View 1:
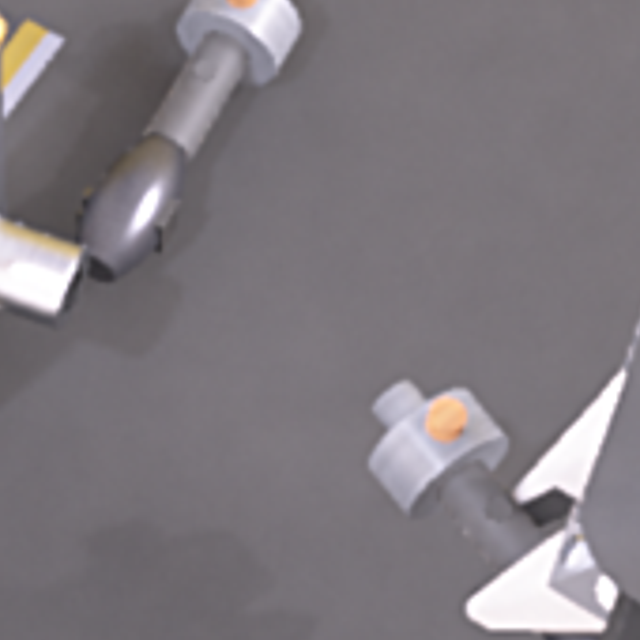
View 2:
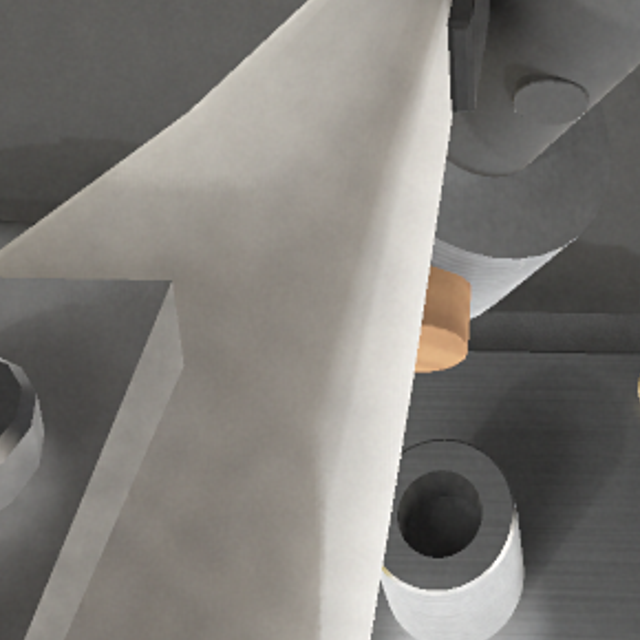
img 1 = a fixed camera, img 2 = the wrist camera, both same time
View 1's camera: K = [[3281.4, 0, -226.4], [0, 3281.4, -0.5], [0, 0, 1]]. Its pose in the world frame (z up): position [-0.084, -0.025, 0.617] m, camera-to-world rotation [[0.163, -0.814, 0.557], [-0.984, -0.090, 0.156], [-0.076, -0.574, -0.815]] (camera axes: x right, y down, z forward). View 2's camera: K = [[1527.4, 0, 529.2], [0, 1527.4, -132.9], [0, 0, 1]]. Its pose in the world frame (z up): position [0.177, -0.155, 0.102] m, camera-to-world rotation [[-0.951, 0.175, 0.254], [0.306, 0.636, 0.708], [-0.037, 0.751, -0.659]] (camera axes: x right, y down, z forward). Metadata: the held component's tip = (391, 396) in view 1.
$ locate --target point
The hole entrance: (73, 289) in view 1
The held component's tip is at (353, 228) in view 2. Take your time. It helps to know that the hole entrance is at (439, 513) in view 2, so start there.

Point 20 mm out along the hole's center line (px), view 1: (167, 323)
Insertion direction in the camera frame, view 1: [-0.90, -0.31, 0.30]
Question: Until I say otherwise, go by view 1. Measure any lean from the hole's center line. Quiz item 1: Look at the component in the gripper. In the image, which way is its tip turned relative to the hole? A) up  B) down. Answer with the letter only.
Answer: A
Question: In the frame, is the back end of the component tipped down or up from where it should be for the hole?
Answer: down
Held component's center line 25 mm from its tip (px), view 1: (472, 495)
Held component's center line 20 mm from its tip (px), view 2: (470, 112)
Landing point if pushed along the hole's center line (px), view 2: (424, 504)
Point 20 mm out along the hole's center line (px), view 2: (424, 448)
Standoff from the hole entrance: 65.9 mm
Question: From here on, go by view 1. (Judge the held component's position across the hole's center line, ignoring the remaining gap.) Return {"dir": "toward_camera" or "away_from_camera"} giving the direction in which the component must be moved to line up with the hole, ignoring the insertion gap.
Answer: {"dir": "toward_camera"}
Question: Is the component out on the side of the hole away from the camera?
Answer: Yes
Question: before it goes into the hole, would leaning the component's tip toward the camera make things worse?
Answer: no
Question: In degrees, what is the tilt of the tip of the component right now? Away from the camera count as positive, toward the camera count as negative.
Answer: +15°
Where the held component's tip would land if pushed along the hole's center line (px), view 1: (77, 284)
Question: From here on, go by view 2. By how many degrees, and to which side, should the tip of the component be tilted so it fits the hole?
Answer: 32° to the right
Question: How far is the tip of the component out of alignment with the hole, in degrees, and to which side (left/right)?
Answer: 32 degrees, left
